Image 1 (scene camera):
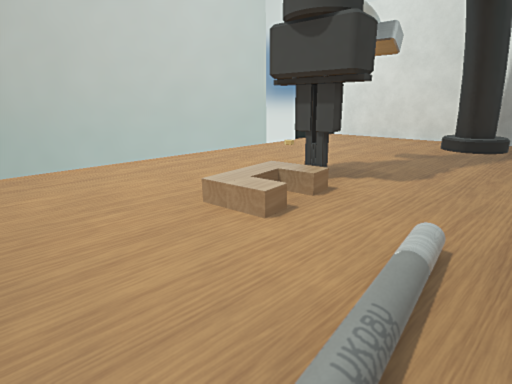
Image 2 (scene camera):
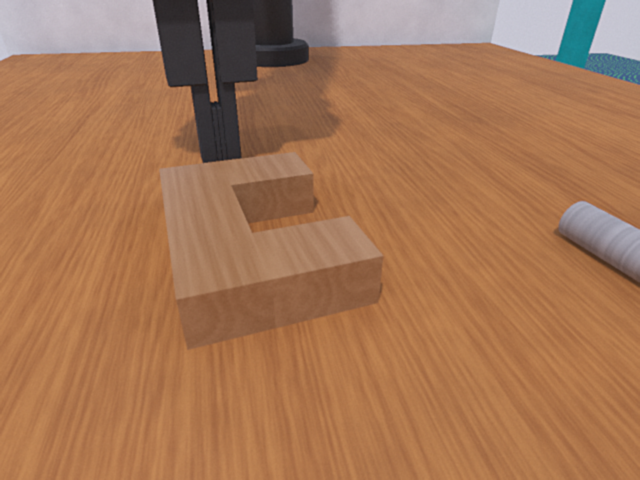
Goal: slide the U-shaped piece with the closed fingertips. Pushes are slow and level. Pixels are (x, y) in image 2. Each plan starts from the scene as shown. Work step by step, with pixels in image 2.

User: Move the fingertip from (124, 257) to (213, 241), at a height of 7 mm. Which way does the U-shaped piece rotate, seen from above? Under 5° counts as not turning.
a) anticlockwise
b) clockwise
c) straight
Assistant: Center of mass: (243, 228)
The line of the push goes through the center of mass.
That leaves almost no lever to turn it.
Answer: c

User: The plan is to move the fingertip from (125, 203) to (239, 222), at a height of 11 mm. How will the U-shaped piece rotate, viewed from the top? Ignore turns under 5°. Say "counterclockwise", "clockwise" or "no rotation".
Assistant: Center of mass: (243, 228)
Looking along the push, its line passes 3 mm left of the center of mass.
The fingertip meets that side 37° from head-on, so it slides along it, and the force ends up left of the center of mass.
That turns it clockwise.
Answer: clockwise

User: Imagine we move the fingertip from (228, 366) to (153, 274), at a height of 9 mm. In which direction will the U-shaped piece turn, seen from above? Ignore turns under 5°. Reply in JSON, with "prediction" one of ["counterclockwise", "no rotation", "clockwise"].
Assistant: Center of mass: (243, 228)
Looking along the push, its line passes 39 mm left of the center of mass.
Pushing on the left turns it clockwise.
Answer: {"prediction": "clockwise"}

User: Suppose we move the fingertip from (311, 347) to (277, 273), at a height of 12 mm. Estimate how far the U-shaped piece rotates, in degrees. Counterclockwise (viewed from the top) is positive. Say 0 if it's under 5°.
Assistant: Center of mass: (243, 228)
Looking along the push, its line passes 4 mm right of the center of mass.
That leaves almost no lever to turn it.
Answer: 0

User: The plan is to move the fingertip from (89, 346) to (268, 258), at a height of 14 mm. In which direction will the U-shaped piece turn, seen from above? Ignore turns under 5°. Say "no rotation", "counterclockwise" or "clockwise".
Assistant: Center of mass: (243, 228)
Looking along the push, its line passes 27 mm right of the center of mass.
Pushing on the right turns it counterclockwise.
Answer: counterclockwise
